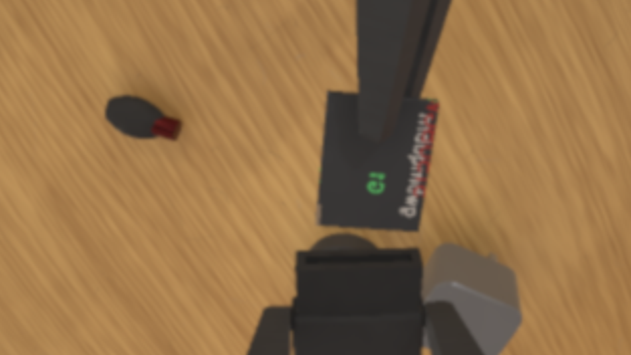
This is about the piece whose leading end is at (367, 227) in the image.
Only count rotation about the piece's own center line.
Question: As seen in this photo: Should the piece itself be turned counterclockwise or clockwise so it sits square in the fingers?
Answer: Clockwise
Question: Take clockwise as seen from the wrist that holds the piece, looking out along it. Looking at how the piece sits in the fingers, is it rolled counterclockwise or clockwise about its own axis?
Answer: Counterclockwise
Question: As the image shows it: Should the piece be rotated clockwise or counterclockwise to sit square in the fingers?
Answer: Clockwise
